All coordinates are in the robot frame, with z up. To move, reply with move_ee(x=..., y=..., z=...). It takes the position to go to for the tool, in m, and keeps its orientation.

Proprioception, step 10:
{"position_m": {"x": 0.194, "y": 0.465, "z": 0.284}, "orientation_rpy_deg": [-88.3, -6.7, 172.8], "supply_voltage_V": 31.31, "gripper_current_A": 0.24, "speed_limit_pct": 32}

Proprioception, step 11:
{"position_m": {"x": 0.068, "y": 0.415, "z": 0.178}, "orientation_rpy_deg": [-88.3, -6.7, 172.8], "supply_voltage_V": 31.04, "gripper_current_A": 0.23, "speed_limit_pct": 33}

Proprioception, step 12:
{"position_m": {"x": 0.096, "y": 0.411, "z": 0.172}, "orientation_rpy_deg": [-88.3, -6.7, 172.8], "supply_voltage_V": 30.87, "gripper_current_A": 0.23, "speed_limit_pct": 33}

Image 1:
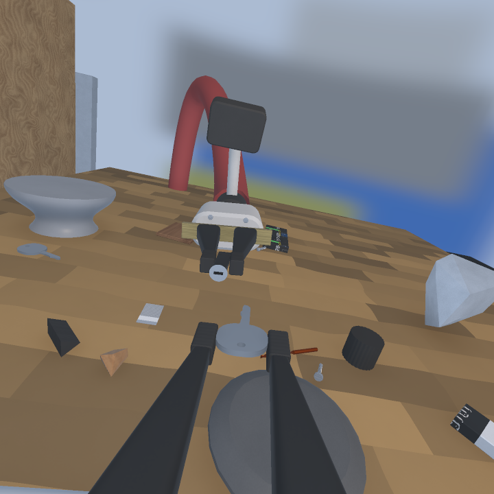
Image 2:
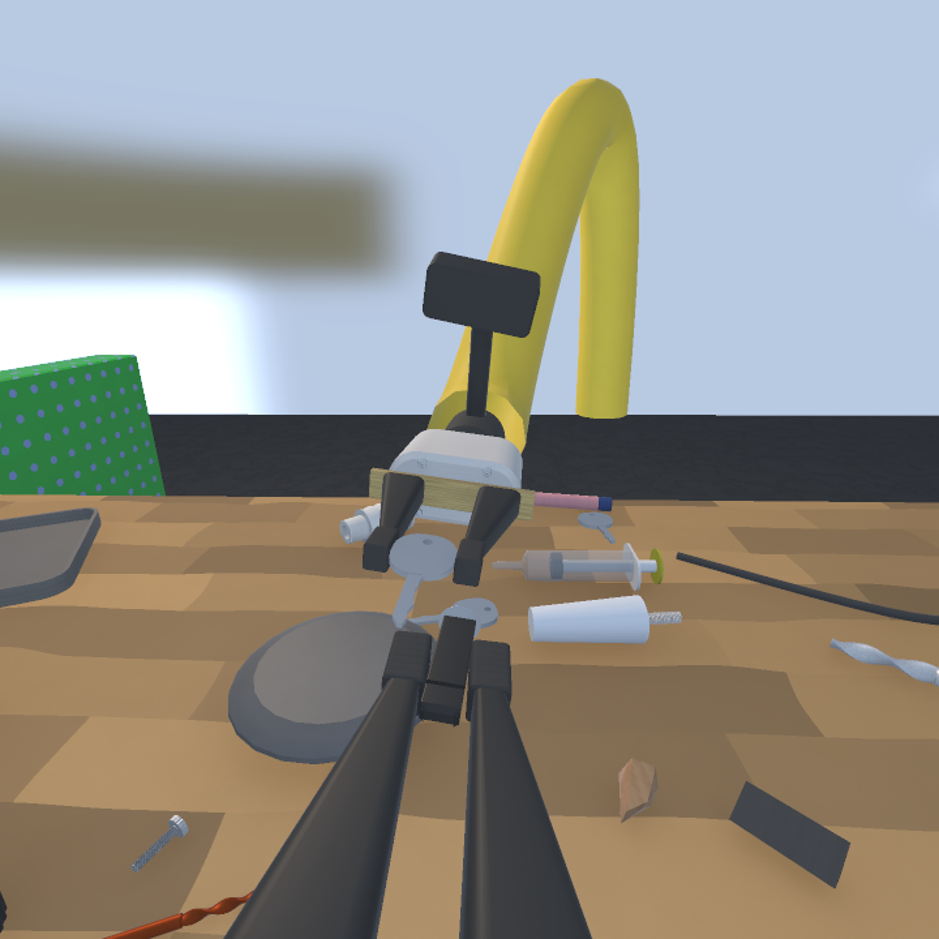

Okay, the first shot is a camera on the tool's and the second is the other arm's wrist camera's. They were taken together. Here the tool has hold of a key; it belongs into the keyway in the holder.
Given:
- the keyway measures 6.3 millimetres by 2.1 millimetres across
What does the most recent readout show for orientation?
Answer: [-88.3, -6.7, 172.8]

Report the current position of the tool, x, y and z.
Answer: {"x": 0.096, "y": 0.411, "z": 0.172}

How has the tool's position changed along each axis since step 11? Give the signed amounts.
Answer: {"x": 0.028, "y": -0.004, "z": -0.006}
